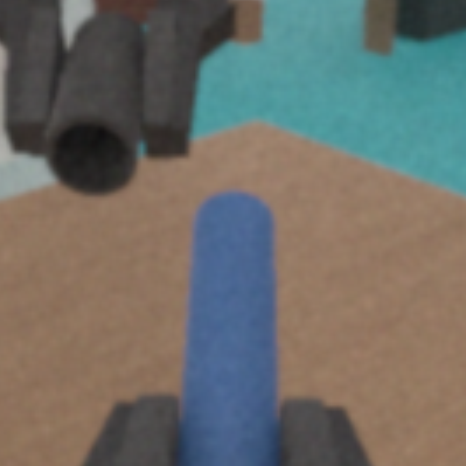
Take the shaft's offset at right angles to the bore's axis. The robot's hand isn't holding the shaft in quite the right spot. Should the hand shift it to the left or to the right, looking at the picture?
It should shift it to the left.
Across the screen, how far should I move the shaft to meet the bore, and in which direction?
29.7 mm to the left
